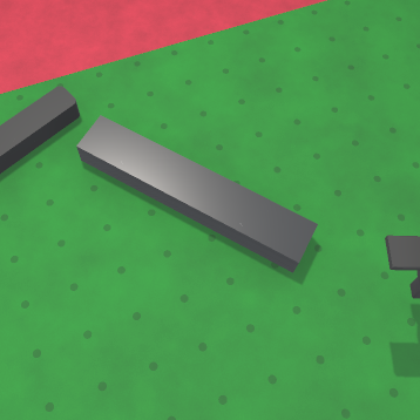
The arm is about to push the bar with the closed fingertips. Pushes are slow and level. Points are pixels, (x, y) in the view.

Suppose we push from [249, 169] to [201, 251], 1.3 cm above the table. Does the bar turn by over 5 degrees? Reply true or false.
true
